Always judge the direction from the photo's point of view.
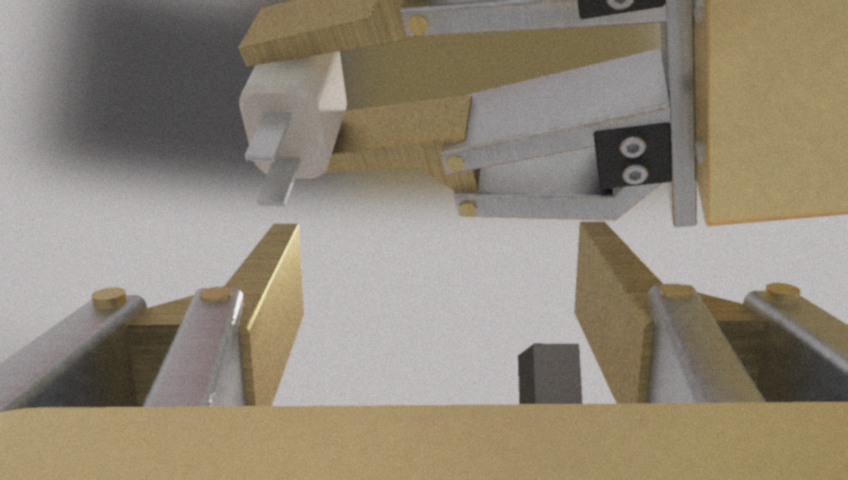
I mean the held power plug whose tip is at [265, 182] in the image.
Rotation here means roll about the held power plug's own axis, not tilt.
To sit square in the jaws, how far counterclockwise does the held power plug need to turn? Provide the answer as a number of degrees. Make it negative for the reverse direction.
+11
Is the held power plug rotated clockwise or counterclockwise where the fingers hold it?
Clockwise
